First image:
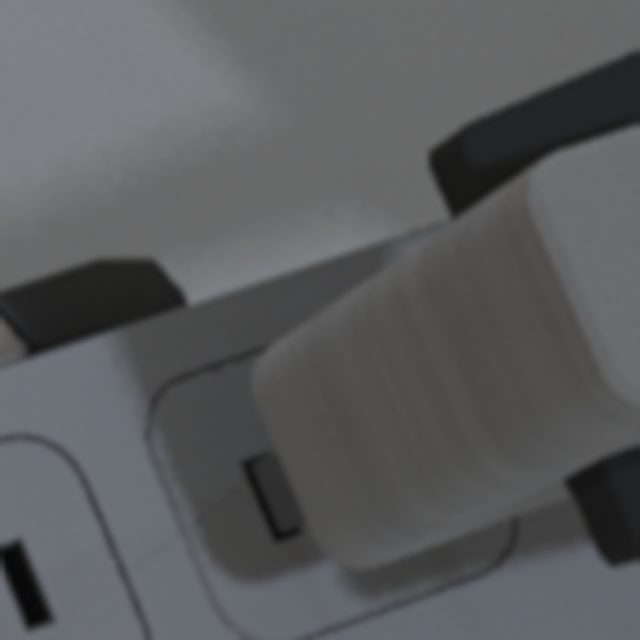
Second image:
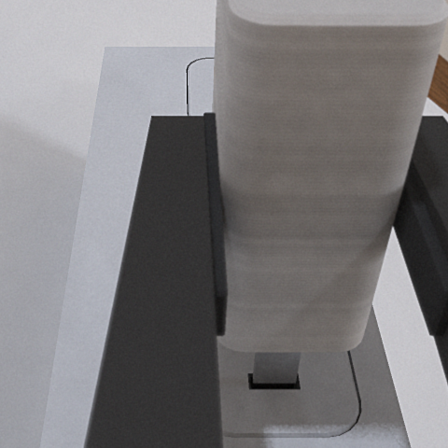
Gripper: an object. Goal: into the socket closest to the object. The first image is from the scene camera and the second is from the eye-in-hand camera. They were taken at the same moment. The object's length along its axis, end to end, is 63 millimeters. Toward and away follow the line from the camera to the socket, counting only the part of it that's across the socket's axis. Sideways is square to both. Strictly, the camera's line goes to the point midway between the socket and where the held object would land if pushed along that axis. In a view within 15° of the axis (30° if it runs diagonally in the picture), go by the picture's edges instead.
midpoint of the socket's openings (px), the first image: (333, 475)
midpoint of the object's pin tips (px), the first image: (333, 475)
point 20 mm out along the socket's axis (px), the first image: (444, 409)
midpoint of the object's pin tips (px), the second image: (269, 345)
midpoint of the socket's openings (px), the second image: (269, 347)
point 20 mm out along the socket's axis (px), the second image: (281, 258)
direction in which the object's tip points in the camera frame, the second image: [0.00, 0.77, 0.64]
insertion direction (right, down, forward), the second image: [0.00, 0.77, 0.64]
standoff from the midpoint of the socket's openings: 0.2 mm
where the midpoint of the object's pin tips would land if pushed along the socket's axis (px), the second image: (269, 346)
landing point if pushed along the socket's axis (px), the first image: (332, 476)
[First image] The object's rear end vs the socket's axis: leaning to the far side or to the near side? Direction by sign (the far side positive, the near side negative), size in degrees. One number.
0
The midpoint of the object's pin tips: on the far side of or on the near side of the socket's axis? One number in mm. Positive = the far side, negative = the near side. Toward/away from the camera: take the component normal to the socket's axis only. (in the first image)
-0.1
